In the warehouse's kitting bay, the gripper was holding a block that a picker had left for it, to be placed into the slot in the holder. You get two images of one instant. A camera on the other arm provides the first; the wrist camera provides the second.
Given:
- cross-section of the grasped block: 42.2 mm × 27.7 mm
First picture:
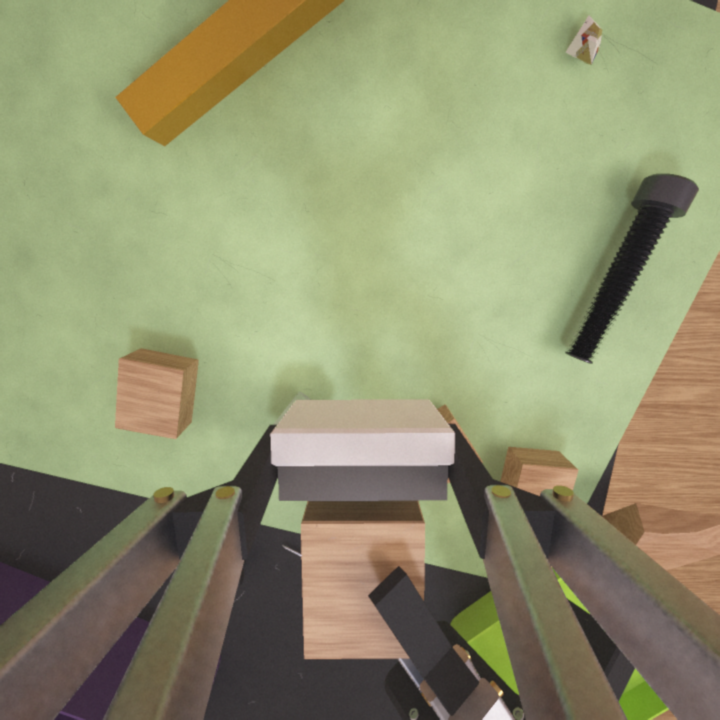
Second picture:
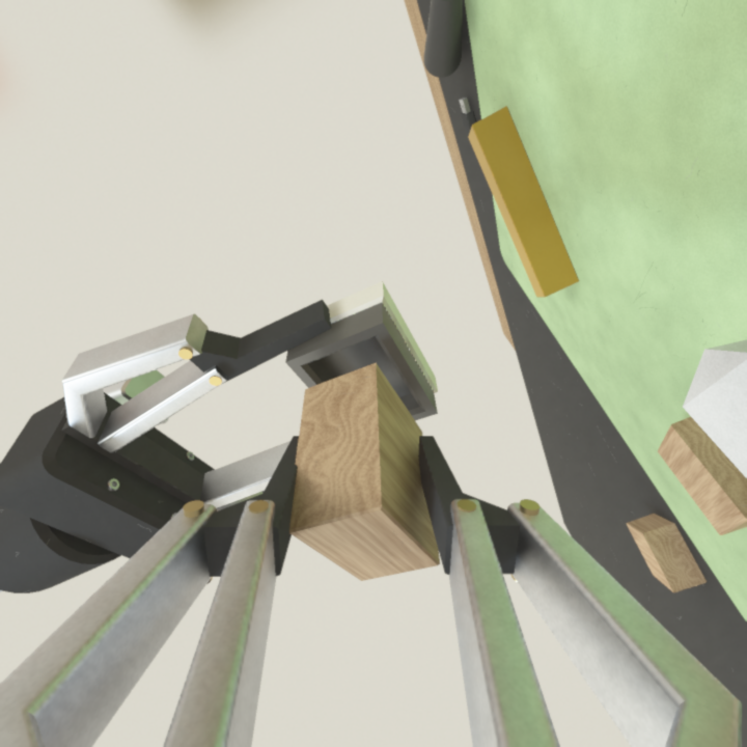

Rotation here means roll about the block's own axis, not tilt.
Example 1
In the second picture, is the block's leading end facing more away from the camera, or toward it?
away

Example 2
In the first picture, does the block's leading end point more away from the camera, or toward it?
toward

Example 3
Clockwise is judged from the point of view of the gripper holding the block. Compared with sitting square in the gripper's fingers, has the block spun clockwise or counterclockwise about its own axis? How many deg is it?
counterclockwise, 27.4°

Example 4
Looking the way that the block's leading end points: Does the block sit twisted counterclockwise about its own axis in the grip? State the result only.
yes

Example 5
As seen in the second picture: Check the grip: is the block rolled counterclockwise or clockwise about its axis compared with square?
counterclockwise
